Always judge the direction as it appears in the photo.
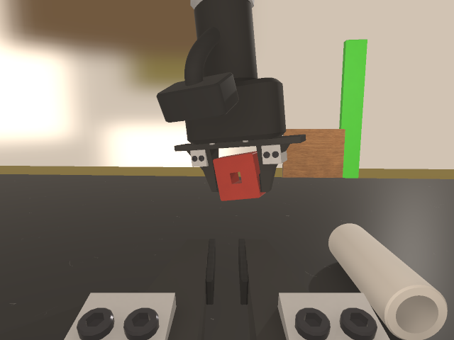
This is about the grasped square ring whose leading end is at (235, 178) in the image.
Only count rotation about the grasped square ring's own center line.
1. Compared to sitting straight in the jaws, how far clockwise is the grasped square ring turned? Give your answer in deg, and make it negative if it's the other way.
-6

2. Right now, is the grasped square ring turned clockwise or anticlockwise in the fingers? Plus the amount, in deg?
6° anticlockwise

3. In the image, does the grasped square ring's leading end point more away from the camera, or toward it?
Toward
